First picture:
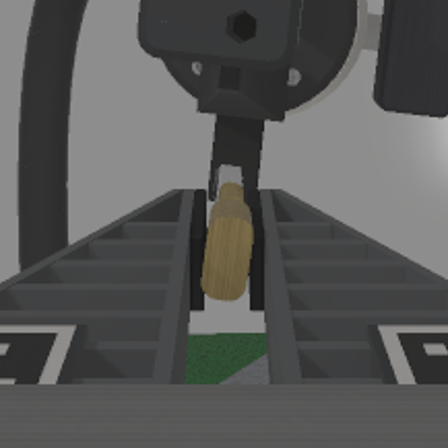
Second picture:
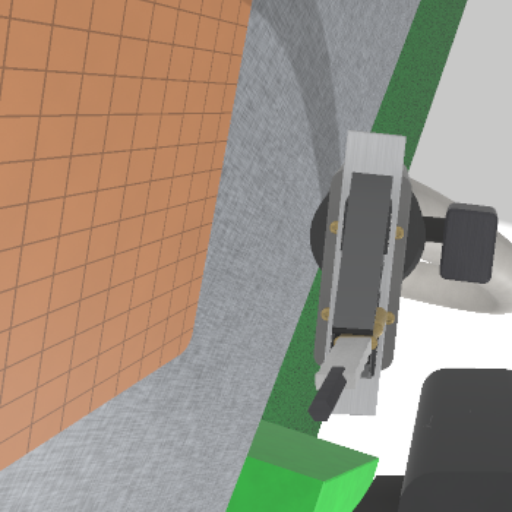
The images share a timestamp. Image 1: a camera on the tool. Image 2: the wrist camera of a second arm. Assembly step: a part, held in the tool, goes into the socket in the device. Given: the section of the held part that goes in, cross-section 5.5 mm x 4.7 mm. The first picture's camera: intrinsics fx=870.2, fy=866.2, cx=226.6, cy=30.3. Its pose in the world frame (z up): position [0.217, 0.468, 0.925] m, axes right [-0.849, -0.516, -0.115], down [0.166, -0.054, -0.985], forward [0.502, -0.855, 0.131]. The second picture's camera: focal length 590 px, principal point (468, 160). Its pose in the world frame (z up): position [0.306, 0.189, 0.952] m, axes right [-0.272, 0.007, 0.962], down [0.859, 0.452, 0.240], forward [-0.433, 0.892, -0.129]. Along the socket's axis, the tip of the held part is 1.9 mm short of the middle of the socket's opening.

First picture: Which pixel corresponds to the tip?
(227, 178)
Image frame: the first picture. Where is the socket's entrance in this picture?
(241, 26)
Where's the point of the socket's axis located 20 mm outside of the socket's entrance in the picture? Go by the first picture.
(233, 27)
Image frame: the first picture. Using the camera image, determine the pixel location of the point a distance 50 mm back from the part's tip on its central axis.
(227, 242)
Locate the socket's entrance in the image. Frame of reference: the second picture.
(460, 418)
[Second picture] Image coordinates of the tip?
(320, 411)
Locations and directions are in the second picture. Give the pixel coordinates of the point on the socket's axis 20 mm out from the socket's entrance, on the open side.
(461, 383)
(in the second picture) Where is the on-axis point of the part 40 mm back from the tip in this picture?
(357, 339)
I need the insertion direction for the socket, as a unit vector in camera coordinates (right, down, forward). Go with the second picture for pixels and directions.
[0.01, -0.01, -1.00]
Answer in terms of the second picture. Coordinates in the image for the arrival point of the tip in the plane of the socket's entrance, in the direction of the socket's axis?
(317, 414)
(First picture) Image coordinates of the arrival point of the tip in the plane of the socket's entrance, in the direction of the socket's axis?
(228, 176)
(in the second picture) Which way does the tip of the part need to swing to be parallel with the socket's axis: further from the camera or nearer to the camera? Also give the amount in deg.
Nearer, 5.2 degrees
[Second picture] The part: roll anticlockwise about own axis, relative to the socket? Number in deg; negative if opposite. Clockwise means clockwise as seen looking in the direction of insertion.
-1.9
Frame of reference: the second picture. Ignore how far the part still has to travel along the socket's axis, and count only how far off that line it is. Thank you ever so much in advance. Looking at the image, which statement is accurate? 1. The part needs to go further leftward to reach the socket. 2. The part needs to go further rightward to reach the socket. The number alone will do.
2
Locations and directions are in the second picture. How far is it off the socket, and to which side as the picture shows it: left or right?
28.5 mm to the left
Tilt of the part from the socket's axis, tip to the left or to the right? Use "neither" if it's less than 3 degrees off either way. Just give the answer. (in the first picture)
Left
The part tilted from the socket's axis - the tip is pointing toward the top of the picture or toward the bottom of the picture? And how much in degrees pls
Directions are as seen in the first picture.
Down, 0.4 degrees
